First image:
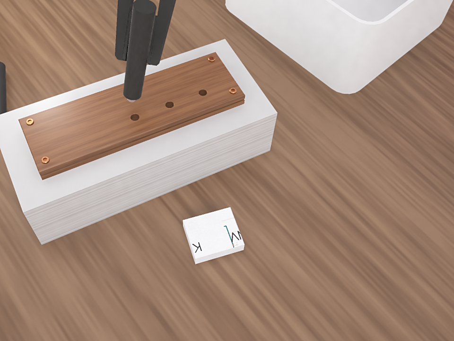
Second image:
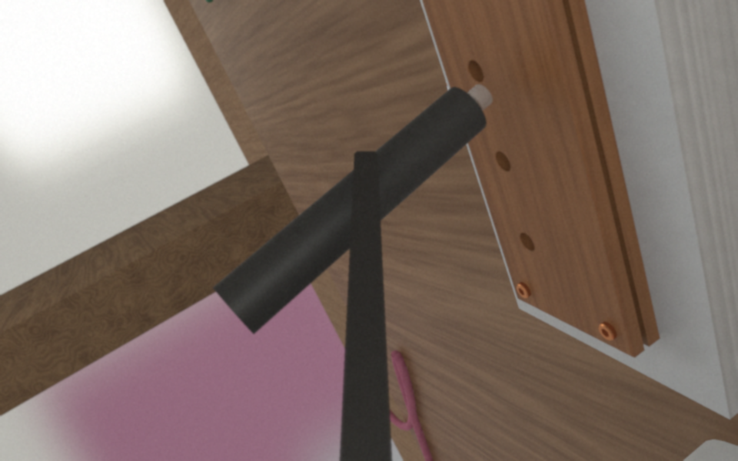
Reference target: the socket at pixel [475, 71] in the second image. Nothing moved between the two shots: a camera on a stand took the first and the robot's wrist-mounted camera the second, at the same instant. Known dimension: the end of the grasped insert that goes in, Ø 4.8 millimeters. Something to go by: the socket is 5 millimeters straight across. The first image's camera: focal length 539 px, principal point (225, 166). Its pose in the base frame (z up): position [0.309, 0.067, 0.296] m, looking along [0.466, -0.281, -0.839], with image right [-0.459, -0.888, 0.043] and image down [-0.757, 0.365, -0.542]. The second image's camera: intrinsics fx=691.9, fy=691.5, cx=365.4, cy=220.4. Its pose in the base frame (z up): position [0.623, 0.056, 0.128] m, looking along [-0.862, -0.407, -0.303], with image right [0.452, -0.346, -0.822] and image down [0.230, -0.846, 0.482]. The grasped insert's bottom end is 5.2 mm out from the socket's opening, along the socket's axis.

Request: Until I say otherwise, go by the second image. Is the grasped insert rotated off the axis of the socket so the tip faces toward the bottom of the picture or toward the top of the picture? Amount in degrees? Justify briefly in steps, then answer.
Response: Tip at (484, 93)
50 mm back along its center line: (295, 256)
If it were straight, that would be at (269, 212)
The difference has a component of 53.0 px toward the bottom of the picture
At about 5.47 px/mm, that's 53.0 / 5.47 = 9.7 mm
Its rear end leans asin(9.7 / 50) = 11° that way, so its tip points toward the top of the picture
Answer: 11° up
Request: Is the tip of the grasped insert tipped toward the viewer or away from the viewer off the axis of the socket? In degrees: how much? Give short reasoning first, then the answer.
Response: If it were straight, the grasped insert would be seen about 59° from end-on
It's seen about 64° from end-on
Its rear end leans 64 - 59 = 5° away from the viewer, so its tip points toward the viewer
Answer: 5° toward
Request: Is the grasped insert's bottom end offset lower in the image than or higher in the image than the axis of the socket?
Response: Lower
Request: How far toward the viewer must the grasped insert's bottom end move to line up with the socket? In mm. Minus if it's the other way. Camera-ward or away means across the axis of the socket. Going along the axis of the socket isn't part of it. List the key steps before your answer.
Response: The second image: tip at (484, 93), socket at (475, 71)
The first image: tip at (131, 99), socket at (134, 117)
Let g be the gap along the axis, d the offset away from the second image's camera, and s the offset downward in the second image
s ≈ 4.8 mm
In the second image it looks 0.4 mm out along the axis: 0.86 g + 0.52 d - 0.01 s = 0.4
In the first image it looks 10.3 mm out along the axis: 0.62 g - 0.64 d + 0.44 s = 10.3
Solving: g = 5.2 mm, d = -7.7 mm
Answer: -7.7
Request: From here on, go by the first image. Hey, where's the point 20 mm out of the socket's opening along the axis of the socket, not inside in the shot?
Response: (131, 94)
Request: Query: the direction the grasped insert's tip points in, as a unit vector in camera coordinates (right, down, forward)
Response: [-0.23, 0.60, 0.77]
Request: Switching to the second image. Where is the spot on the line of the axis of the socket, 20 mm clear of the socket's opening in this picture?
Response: (399, 112)
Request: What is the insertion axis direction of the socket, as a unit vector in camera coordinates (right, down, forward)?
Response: [0.82, -0.48, 0.30]
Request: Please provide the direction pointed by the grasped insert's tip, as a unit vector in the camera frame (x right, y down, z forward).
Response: [0.74, -0.65, 0.20]
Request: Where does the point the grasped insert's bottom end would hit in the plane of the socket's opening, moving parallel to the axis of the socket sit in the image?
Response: (503, 82)
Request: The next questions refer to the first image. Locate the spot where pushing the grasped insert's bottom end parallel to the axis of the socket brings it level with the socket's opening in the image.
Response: (132, 105)
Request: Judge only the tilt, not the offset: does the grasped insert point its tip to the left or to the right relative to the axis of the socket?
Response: Left
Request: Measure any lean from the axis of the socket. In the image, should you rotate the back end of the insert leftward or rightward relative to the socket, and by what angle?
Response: Leftward, 12°
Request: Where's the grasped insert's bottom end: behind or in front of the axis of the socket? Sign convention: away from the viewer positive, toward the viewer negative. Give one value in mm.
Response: 9.1
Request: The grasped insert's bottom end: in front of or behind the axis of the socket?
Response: Behind
